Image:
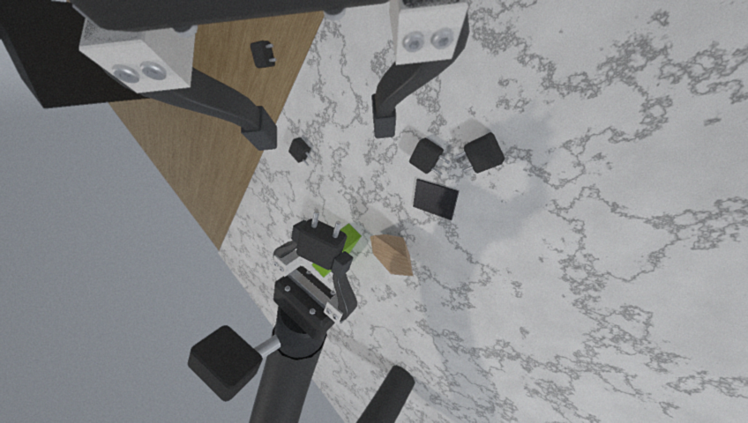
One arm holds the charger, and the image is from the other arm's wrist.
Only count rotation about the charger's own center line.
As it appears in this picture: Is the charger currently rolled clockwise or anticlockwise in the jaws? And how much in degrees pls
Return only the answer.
Anticlockwise, 15.4°
